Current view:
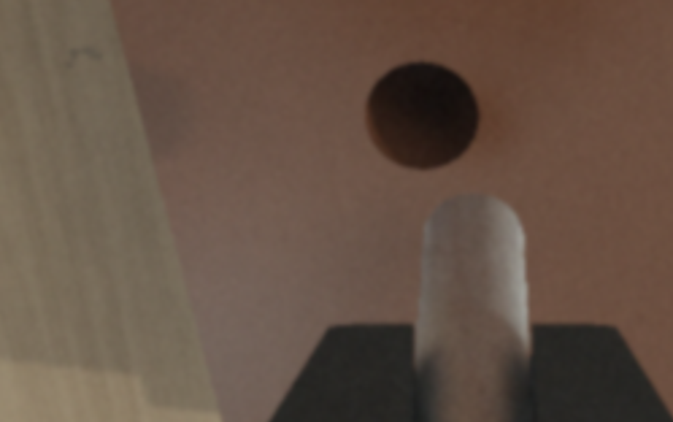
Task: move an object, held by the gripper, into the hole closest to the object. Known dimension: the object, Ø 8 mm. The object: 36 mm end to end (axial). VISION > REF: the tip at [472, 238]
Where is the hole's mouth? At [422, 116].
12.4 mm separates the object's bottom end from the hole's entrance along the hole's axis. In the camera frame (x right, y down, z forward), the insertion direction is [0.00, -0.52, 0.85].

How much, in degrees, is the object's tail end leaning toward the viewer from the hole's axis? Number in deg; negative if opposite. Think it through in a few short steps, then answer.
If it were straight, the object would be seen about 25° from end-on
It's seen about 25° from end-on
Its tail end leans 25 - 25 = 0°
Answer: 0
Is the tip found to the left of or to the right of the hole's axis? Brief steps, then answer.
Tip at [472, 238], hole at [422, 116]
Gap along the axis ≈ 12.4 mm
Pushed straight in, it lands at [473, 177]
Its miss has a component of 53.1 px to the right
Scale that way ≈ 11.65 px/mm
Offset = 53.1 / 11.65 = 4.6 mm
Answer: right
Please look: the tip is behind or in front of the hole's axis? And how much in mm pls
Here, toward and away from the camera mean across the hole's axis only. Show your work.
Tip at [472, 238], hole at [422, 116]
Gap along the axis ≈ 12.4 mm
Pushed straight in, it lands at [473, 177]
Its miss has a component of 58.3 px away from the viewer
Scale that way ≈ 10.9 px/mm
Offset = 58.3 / 10.9 = 5.3 mm
Answer: 5.3 mm behind
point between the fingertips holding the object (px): [472, 360]
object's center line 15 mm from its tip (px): [472, 327]
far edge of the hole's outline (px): [420, 169]
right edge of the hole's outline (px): [479, 118]
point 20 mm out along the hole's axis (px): [414, 215]
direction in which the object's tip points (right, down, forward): [0.00, -0.52, 0.85]
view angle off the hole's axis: 22°
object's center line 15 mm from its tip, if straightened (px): [472, 327]
